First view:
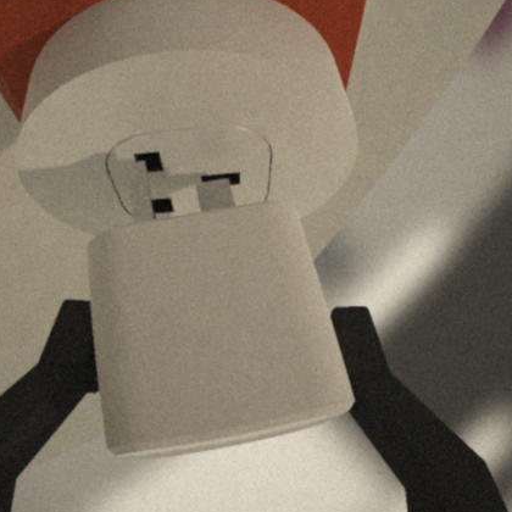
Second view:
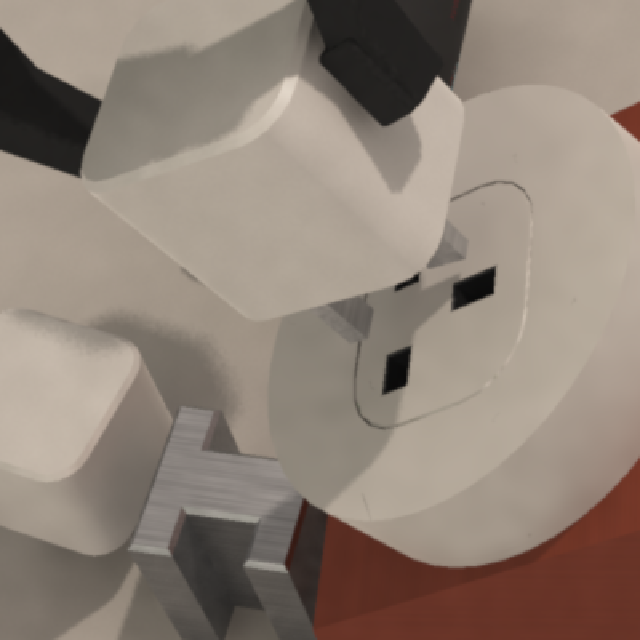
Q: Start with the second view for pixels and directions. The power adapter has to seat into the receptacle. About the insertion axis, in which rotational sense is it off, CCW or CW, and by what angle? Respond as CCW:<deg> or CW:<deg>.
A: CW:3
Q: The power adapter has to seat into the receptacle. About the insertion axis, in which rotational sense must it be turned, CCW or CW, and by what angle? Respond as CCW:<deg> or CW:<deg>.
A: CCW:3
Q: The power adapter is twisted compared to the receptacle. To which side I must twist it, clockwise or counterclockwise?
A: Counterclockwise
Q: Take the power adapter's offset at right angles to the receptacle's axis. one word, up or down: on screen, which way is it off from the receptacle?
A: up
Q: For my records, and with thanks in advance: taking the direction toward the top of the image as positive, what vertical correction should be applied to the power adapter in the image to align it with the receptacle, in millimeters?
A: -3 mm
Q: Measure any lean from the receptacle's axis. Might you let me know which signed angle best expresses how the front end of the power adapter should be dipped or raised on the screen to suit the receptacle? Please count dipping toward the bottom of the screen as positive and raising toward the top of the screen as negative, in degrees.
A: -6°
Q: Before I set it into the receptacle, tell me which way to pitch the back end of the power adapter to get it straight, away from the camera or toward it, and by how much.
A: Away from the camera by 3°
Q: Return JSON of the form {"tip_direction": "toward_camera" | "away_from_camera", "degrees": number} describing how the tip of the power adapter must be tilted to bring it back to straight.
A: {"tip_direction": "toward_camera", "degrees": 3}
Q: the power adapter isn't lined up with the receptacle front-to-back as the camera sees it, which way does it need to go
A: forward, toward the camera
